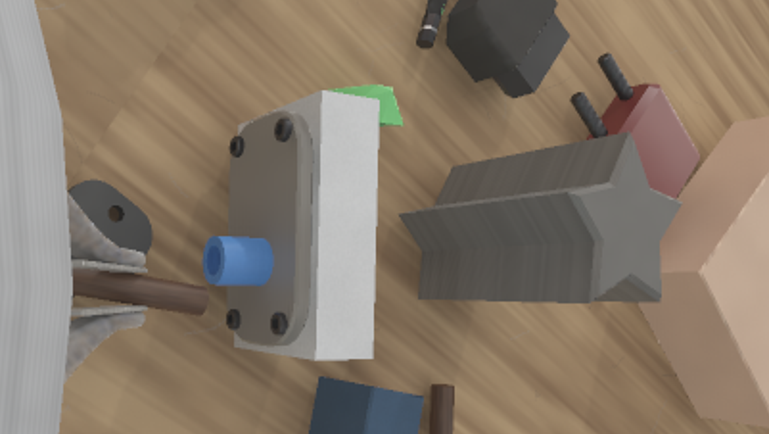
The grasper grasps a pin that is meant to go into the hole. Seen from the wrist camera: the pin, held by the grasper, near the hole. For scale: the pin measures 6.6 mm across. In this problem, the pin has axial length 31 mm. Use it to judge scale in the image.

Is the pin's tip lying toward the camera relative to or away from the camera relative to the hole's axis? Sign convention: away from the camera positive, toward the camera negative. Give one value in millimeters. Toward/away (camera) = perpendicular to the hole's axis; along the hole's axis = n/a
-0.4

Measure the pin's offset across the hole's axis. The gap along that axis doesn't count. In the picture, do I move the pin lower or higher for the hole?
Move it higher in the picture.

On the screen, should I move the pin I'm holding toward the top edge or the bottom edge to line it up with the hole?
top

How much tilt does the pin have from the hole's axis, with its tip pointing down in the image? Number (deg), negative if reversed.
8

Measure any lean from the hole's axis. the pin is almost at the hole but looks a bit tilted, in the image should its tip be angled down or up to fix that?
its tip should be angled up.

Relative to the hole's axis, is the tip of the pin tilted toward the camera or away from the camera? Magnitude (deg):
Away, 1 degree

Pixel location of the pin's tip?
[201, 301]

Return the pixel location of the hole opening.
[213, 260]

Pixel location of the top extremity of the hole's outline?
[213, 244]

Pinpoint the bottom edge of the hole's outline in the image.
[213, 275]

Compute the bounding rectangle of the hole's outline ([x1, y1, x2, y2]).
[206, 244, 220, 275]

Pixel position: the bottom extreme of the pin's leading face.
[199, 316]

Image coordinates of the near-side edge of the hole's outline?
[220, 259]

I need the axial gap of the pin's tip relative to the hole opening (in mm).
2.9 mm

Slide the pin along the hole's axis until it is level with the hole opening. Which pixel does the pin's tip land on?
[213, 301]
